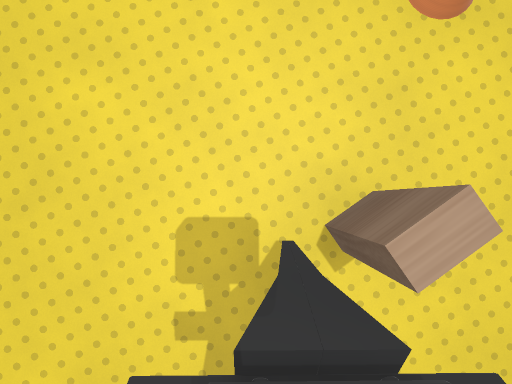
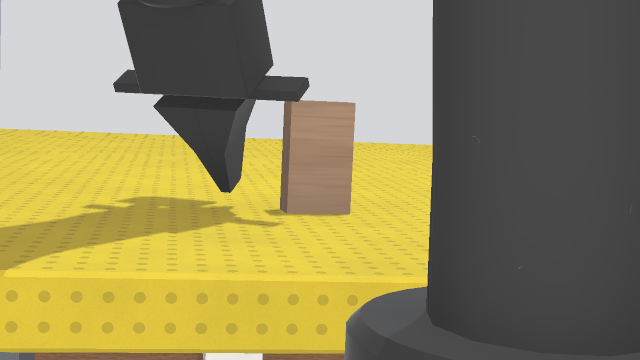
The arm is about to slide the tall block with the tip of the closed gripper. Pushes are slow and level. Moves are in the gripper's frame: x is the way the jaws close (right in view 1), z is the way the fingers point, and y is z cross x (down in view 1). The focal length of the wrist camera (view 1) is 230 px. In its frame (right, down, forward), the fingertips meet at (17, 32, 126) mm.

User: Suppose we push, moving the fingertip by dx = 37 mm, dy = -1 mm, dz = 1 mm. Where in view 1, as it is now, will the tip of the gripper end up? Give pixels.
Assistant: (352, 248)

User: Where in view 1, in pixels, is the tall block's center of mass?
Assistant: (388, 227)

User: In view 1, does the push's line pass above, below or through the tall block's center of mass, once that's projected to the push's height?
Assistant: Below it

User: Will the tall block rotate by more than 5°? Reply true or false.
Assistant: true

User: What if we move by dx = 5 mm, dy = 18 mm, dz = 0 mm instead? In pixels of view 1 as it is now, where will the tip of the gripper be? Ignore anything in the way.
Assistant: (293, 273)
